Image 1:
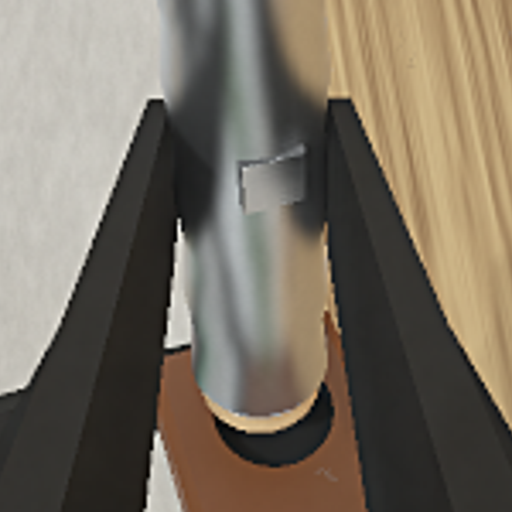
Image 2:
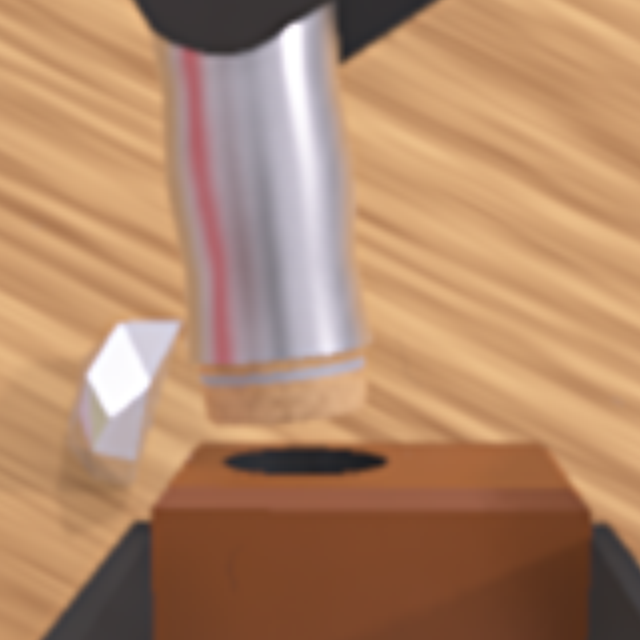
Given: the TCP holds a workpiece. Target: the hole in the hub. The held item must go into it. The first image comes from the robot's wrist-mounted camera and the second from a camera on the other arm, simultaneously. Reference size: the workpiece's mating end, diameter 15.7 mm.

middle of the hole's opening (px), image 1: (273, 409)
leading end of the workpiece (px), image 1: (260, 383)
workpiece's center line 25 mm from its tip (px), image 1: (254, 262)
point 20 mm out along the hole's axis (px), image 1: (272, 333)
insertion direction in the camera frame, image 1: [0.05, 0.68, 0.73]
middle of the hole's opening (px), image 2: (305, 460)
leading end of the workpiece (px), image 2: (287, 413)
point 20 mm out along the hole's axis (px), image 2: (304, 254)
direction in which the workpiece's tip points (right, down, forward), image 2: [0.10, 0.97, 0.20]
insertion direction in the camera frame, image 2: [0.00, 0.98, 0.22]
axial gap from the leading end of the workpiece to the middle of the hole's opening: 4.9 mm
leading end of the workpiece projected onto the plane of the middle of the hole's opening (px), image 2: (287, 463)
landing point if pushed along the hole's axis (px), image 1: (260, 400)

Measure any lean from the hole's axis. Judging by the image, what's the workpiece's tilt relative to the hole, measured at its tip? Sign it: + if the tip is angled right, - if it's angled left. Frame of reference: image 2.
6°

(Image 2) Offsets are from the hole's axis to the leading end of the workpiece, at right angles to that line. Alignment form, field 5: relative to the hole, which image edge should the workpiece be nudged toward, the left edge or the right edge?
Right edge

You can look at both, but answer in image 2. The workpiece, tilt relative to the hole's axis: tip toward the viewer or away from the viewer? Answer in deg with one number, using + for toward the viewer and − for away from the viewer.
1

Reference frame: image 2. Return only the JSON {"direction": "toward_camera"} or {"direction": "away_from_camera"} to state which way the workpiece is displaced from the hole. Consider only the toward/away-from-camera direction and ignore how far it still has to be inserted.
{"direction": "toward_camera"}

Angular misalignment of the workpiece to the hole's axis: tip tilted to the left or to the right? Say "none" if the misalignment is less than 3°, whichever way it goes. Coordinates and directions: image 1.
none

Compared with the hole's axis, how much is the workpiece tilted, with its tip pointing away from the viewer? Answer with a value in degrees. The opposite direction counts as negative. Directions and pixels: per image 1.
-6

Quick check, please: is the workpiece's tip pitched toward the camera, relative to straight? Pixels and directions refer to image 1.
Yes
